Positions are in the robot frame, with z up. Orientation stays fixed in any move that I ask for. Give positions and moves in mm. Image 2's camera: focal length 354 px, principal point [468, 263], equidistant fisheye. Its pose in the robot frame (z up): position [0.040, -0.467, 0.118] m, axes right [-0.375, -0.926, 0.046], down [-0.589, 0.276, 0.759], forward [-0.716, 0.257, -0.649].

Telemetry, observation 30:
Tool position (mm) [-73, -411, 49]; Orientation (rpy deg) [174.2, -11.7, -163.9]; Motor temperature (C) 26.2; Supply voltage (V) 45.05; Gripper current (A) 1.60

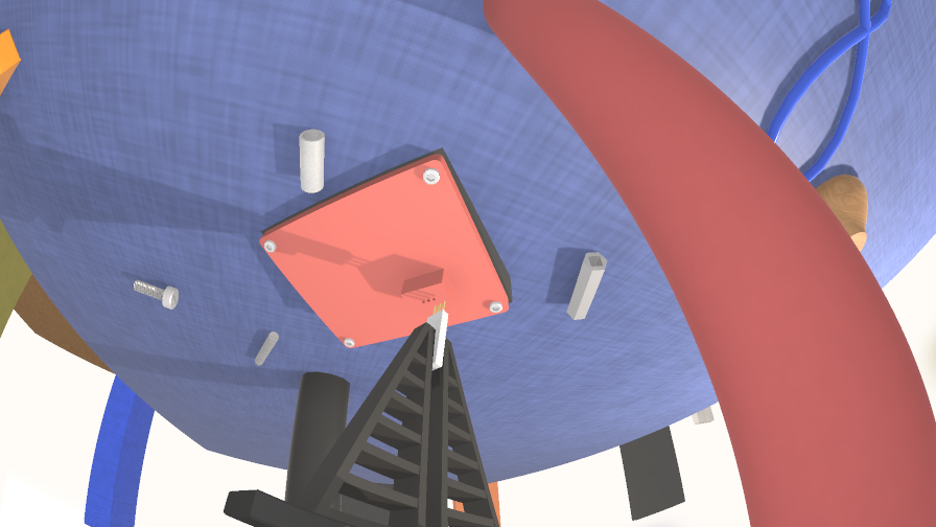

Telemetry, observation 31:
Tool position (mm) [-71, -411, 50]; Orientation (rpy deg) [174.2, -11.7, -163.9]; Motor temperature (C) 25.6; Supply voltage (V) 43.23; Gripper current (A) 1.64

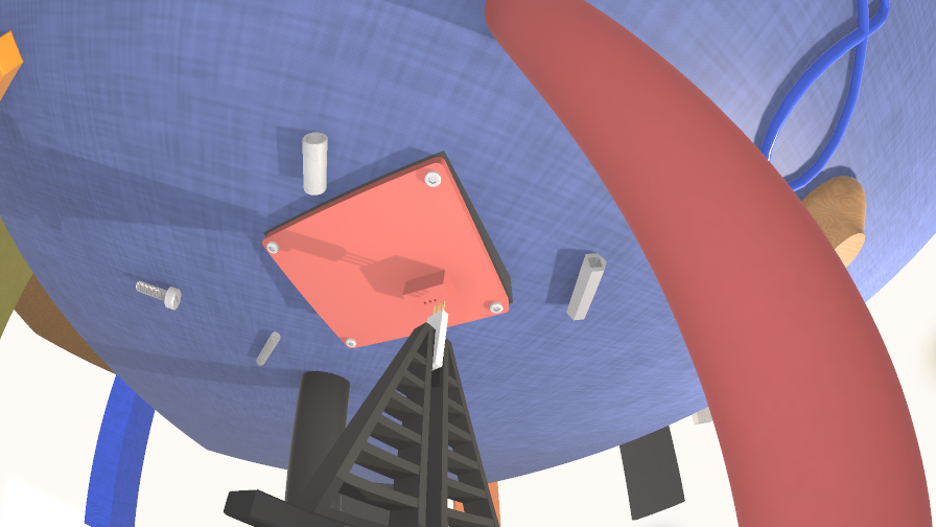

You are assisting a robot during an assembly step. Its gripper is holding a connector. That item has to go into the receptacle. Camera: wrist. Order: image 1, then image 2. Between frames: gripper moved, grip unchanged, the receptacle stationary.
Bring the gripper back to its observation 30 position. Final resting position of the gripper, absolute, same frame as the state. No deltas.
[-73, -411, 49]
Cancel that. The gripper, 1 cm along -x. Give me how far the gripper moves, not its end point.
[-10, 0, 0]
